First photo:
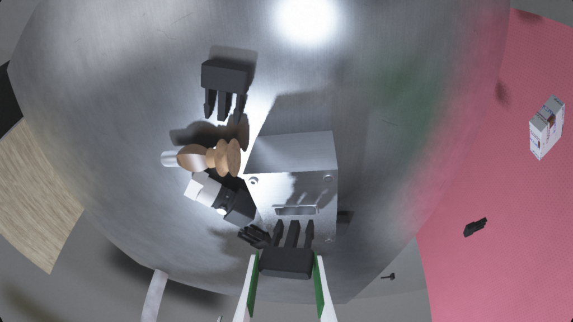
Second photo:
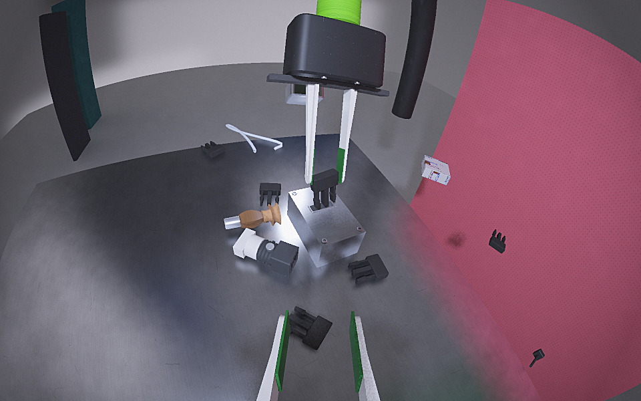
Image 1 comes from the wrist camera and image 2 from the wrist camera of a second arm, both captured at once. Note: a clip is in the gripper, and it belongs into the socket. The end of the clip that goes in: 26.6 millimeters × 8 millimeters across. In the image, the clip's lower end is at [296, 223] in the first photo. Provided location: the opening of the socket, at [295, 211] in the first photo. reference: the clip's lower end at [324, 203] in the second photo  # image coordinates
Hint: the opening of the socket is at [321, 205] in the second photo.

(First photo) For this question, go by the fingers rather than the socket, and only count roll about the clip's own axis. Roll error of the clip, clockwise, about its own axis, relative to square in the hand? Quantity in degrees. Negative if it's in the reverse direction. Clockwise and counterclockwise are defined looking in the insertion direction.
-13
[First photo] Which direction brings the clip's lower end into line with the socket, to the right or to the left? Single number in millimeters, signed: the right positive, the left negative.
-1.3
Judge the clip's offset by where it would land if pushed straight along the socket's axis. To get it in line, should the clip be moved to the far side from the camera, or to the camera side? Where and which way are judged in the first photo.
To the camera side, 4.0 mm.
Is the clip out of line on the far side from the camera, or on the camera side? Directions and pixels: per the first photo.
On the far side from the camera, 4.0 mm.
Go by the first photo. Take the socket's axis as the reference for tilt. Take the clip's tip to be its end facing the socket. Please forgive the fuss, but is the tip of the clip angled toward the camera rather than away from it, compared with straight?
No
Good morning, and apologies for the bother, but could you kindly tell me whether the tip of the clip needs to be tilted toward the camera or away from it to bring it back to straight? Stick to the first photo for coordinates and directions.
Toward
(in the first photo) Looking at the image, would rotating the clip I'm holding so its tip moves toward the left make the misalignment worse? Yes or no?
No
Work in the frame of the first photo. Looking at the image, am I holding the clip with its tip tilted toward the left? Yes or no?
No
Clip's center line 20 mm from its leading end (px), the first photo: [290, 247]
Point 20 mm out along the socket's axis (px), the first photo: [293, 237]
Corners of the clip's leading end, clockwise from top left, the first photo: [278, 219], [312, 219], [314, 227], [280, 226]
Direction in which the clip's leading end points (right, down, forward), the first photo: [0.21, -0.53, 0.82]
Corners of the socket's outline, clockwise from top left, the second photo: [309, 206], [330, 200], [334, 205], [312, 211]
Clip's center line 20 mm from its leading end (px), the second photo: [324, 189]
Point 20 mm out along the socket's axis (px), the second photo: [324, 192]
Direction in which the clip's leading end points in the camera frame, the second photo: [0.02, 0.79, 0.61]
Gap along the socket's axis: 6.9 mm
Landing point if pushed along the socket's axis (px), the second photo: [323, 208]
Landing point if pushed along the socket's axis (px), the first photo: [296, 214]
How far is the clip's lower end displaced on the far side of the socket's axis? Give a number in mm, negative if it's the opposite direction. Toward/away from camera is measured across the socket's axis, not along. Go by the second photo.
-3.0
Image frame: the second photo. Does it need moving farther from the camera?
Yes.
